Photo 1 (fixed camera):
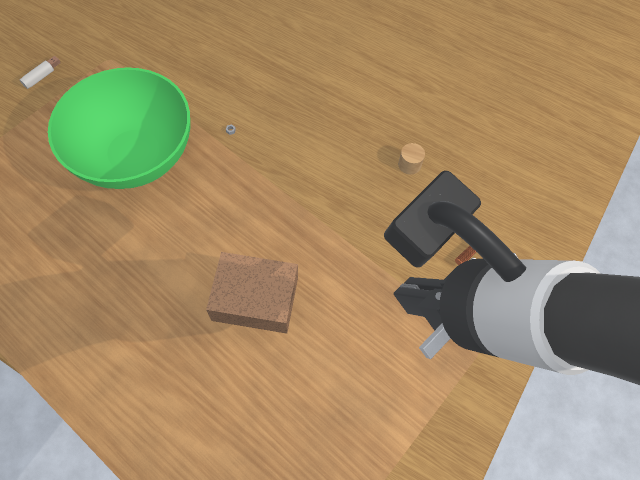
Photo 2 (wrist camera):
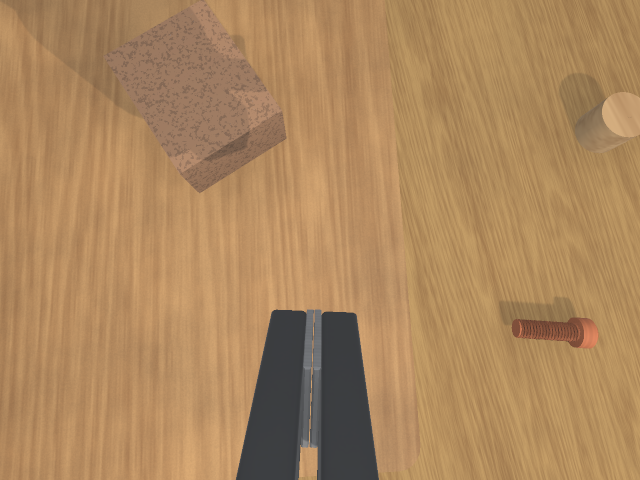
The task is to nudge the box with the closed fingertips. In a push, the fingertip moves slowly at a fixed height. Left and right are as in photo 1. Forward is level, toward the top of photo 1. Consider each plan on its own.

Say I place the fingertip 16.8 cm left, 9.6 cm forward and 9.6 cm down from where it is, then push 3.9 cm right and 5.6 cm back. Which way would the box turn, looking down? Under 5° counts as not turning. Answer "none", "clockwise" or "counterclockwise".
counterclockwise

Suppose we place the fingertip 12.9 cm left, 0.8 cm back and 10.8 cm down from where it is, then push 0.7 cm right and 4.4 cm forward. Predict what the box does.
It slides, and turns counterclockwise by about 25° (seen from above).

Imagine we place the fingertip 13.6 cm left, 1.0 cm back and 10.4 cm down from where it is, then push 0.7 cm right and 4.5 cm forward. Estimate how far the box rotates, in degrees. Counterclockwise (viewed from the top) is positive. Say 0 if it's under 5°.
0

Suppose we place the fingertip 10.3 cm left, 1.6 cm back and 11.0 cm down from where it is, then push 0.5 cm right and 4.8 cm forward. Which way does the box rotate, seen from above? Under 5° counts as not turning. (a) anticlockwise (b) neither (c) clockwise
a

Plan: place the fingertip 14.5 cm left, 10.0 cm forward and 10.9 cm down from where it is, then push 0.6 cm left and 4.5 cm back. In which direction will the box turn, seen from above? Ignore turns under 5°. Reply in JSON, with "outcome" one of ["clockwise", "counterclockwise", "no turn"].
{"outcome": "counterclockwise"}

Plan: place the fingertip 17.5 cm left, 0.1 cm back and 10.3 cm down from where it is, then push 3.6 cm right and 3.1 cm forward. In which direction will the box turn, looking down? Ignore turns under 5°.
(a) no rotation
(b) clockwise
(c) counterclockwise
b

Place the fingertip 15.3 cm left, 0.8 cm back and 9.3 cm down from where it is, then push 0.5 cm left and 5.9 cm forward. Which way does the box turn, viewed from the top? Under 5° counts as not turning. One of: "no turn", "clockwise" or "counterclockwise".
clockwise

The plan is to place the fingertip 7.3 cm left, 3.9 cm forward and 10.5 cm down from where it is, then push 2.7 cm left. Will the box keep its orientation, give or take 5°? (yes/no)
yes

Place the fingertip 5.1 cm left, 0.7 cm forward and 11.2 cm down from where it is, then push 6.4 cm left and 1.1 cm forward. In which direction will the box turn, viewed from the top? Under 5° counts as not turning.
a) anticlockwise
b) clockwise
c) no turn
b

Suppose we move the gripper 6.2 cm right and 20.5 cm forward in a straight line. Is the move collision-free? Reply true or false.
true

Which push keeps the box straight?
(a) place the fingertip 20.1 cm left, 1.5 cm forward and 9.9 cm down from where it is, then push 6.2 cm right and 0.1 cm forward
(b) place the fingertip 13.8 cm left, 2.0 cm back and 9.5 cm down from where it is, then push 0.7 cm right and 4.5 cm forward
(b)
